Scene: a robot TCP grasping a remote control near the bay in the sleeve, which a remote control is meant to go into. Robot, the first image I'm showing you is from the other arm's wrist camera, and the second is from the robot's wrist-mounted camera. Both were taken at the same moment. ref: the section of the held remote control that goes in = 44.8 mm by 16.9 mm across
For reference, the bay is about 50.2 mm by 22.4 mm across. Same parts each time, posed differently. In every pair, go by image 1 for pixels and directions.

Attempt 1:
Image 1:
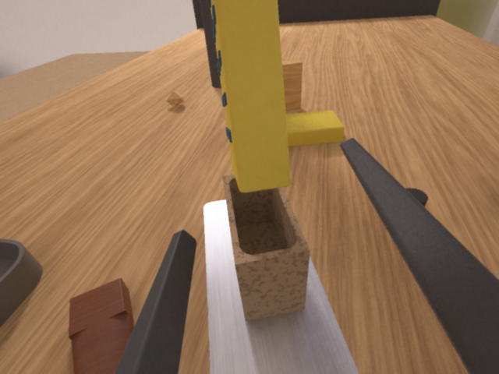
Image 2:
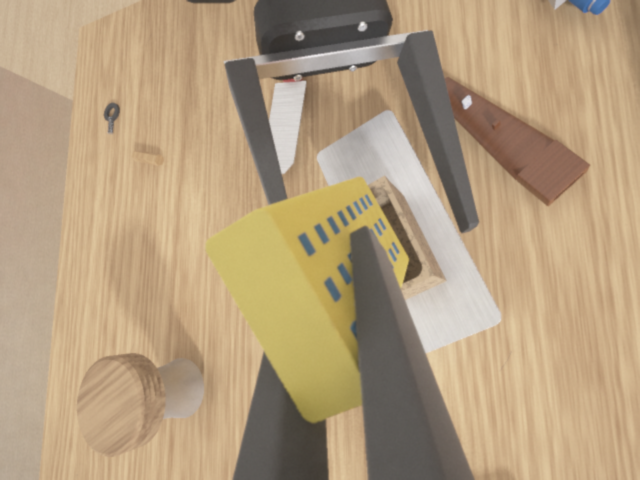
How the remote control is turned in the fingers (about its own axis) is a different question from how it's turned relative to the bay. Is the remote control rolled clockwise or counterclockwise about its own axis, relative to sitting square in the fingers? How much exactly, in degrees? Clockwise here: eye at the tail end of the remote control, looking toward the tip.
0 deg
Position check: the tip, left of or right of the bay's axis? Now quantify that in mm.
0.2 mm right

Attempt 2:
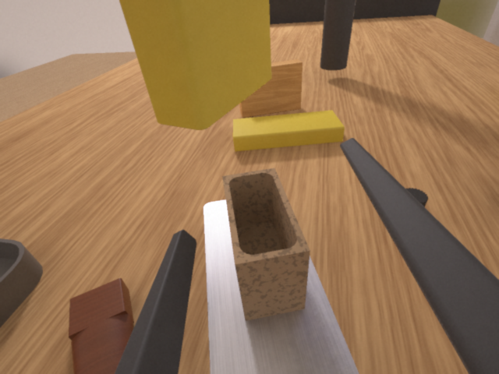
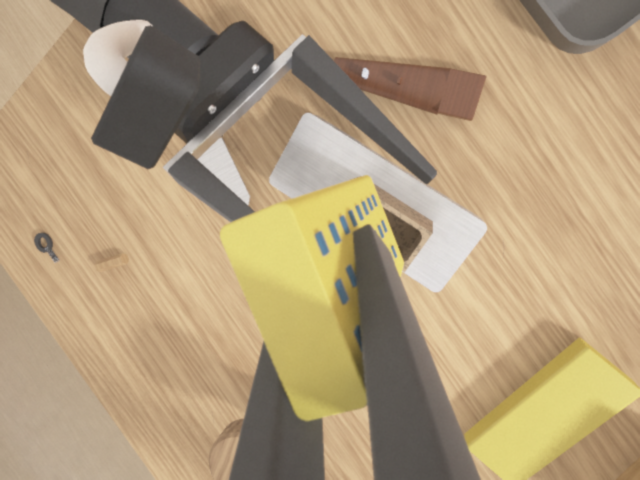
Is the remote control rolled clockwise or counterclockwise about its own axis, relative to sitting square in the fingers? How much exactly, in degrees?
8 deg clockwise
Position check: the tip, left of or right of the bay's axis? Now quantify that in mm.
9.0 mm left

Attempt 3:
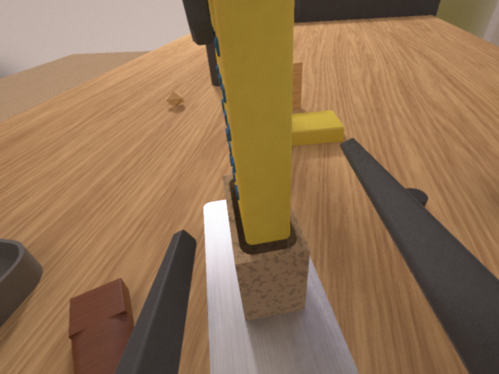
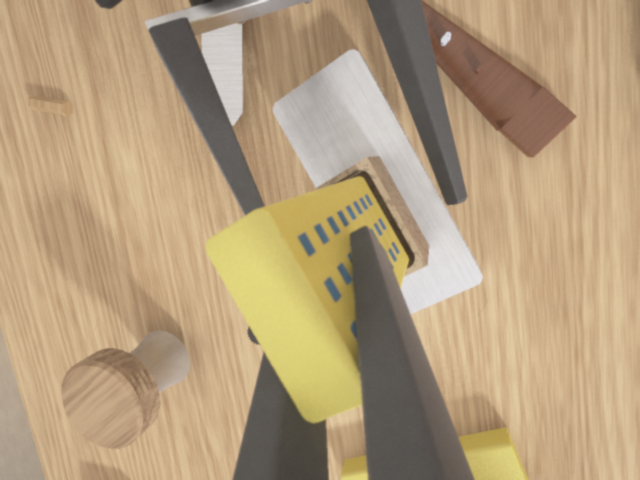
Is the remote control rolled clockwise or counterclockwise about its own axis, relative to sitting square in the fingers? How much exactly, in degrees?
0 deg
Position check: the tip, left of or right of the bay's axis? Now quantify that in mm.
0.0 mm

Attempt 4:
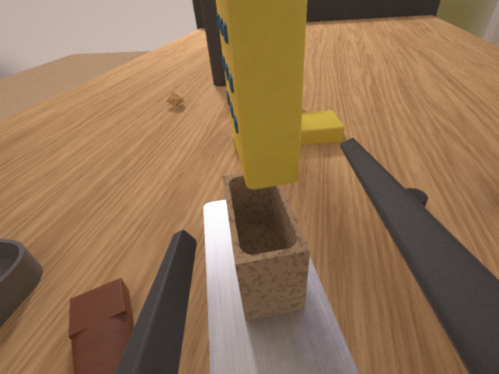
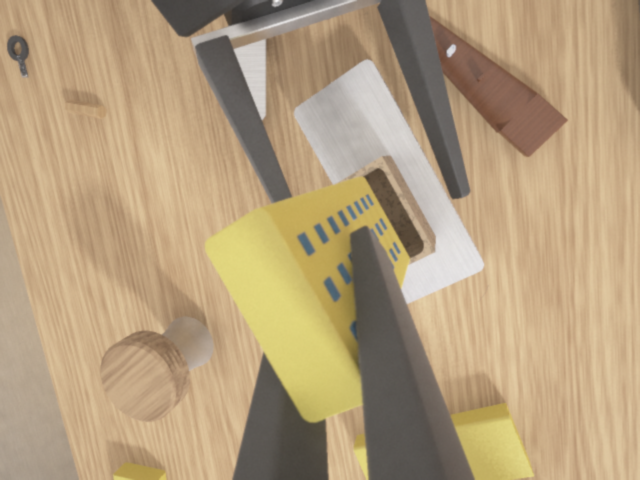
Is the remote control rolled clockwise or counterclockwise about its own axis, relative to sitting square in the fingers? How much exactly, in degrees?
0 deg
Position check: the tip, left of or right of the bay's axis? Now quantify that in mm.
2.4 mm right
